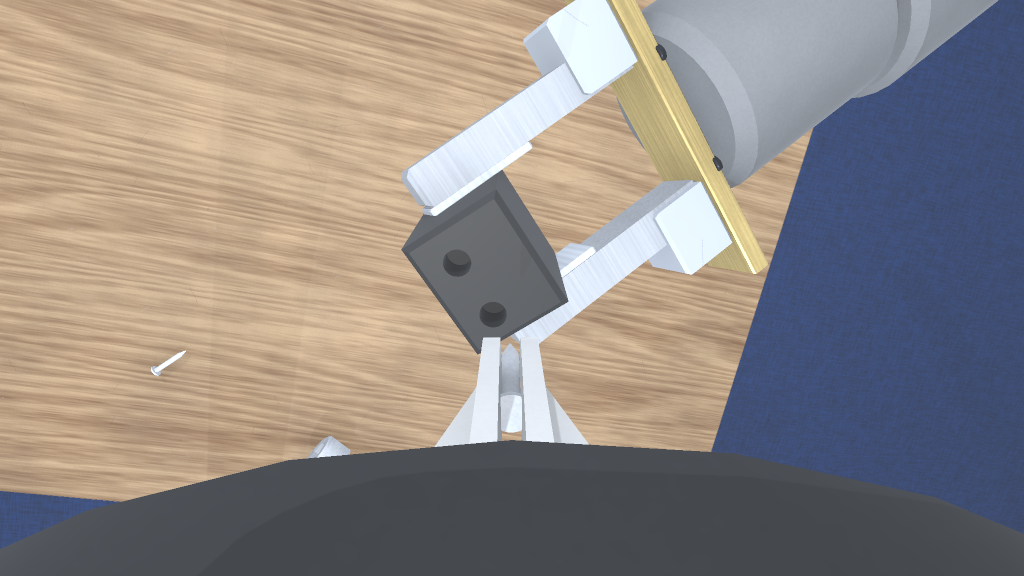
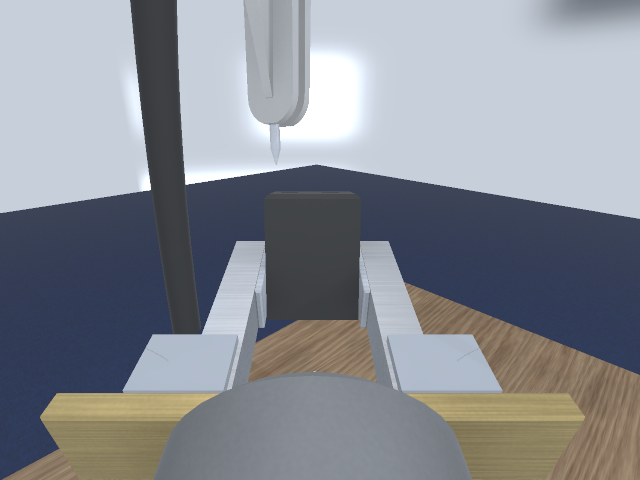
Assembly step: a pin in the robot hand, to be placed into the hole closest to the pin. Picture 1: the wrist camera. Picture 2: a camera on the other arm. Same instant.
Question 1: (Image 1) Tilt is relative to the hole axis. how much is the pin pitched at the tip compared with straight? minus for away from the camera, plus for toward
+1.9°
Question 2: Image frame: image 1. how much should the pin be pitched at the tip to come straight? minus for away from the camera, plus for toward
-1.9°
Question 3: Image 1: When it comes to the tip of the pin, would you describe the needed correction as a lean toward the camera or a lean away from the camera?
Away
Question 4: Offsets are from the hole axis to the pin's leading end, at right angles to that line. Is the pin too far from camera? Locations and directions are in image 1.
Yes
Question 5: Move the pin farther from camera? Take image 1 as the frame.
No
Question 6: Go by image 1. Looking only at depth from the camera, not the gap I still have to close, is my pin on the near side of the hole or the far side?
It's on the far side.
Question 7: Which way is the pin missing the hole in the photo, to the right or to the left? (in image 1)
It's missing it to the right.
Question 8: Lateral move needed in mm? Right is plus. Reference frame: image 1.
-3.9 mm
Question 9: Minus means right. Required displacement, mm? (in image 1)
3.9 mm
